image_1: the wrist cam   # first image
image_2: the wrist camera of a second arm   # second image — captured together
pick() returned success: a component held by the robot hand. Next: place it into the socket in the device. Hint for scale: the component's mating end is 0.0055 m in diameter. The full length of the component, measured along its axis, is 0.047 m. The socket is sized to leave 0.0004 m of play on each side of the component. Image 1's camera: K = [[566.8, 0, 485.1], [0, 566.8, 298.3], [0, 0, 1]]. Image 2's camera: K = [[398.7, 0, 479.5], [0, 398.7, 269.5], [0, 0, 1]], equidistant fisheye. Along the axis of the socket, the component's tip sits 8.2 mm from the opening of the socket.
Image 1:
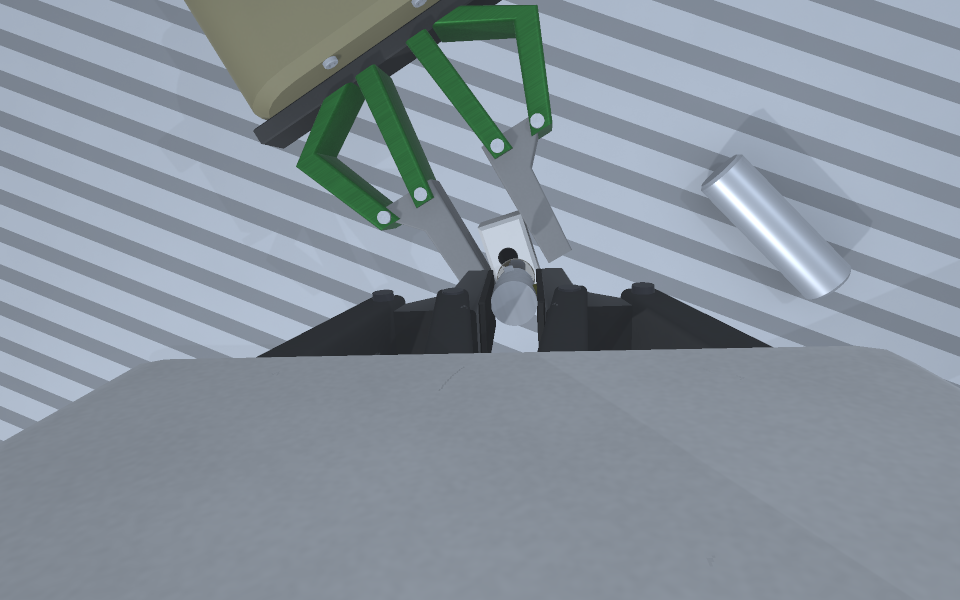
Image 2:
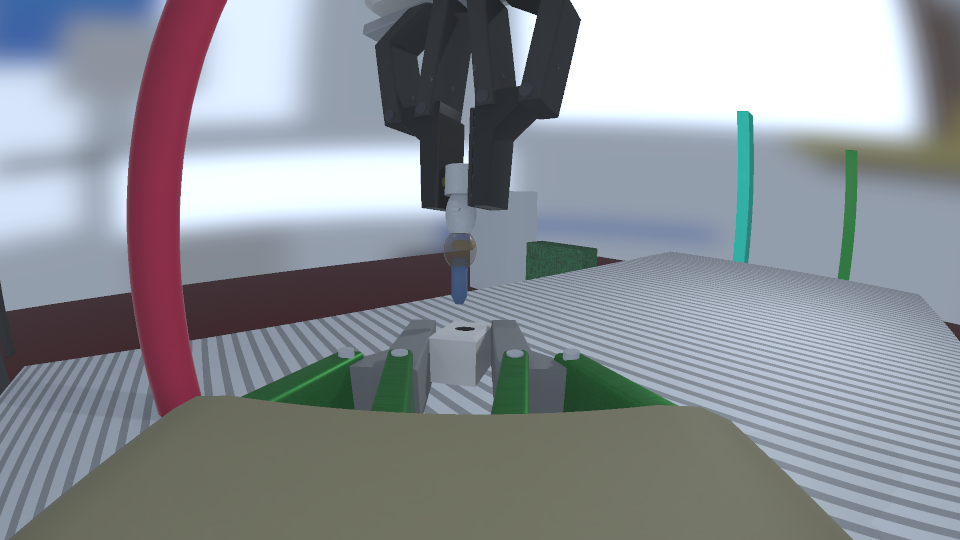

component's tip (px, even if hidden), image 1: (517, 265)
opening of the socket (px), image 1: (508, 257)
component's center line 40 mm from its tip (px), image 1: (514, 296)
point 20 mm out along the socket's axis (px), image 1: (506, 269)
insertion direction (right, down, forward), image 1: [0.07, -0.26, 0.96]
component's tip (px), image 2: (459, 303)
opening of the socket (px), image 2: (465, 328)
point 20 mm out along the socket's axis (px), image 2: (466, 270)
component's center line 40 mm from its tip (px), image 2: (461, 187)
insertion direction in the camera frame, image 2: [-0.02, 1.00, 0.06]
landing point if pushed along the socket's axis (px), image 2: (458, 327)
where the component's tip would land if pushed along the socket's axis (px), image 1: (517, 260)
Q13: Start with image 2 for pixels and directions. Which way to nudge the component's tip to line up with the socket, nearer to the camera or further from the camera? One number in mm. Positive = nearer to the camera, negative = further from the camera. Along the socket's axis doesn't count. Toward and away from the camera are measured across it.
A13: +2.5
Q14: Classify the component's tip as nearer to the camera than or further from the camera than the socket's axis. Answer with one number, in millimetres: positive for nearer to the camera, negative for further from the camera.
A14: -2.5
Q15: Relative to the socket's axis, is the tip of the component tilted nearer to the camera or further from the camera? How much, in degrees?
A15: 0°
